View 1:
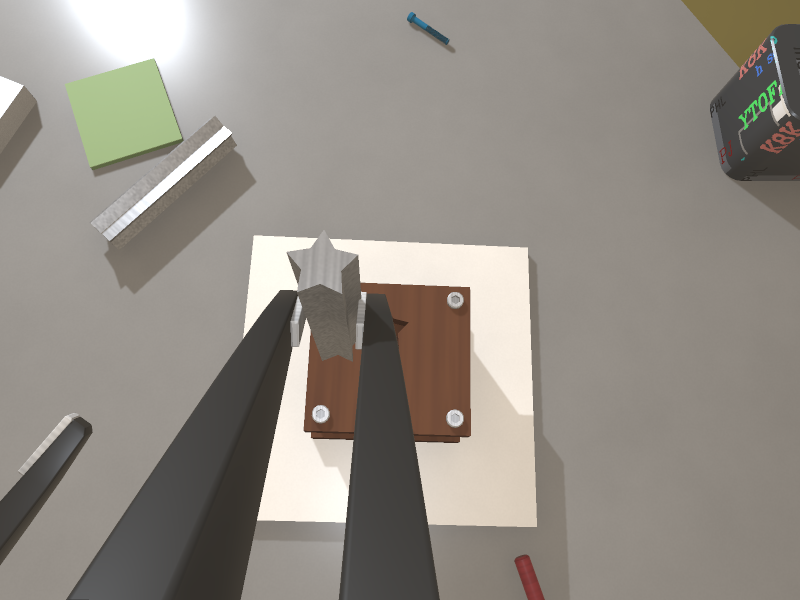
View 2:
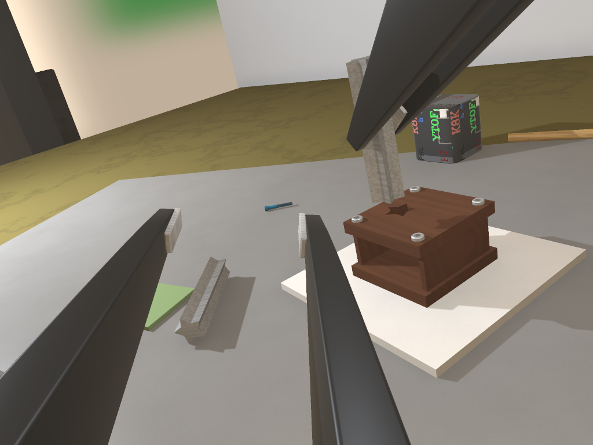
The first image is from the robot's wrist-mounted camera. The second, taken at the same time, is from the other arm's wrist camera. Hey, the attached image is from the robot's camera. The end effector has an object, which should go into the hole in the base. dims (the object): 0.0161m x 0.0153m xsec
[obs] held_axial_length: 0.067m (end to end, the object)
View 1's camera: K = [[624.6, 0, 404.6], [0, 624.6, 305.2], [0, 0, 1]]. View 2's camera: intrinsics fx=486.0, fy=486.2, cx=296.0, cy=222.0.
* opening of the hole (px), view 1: (385, 328)
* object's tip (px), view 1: (338, 340)
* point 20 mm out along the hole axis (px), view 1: (386, 313)
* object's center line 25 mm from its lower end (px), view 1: (333, 318)
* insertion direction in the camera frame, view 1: [-0.05, 0.29, 0.96]
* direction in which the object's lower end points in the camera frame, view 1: [-0.04, 0.31, 0.95]
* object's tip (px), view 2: (387, 198)
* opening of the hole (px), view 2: (399, 210)
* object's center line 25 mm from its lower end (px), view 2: (379, 149)
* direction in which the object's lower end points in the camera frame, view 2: [0.23, 0.90, 0.37]
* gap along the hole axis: 14.3 mm
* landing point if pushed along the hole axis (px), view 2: (391, 224)
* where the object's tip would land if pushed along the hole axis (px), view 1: (340, 350)
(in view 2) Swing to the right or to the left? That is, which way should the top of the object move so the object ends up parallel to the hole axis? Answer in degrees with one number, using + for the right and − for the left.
1.4
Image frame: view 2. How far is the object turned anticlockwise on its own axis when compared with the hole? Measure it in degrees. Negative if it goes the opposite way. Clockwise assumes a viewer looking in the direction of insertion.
0.0
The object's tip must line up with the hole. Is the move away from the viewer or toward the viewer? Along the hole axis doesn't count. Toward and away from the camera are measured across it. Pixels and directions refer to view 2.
away
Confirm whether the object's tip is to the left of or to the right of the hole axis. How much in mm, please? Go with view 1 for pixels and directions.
15.2 mm left
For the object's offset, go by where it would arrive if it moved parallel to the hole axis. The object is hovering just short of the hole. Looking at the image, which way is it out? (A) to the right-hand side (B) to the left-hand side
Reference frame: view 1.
B
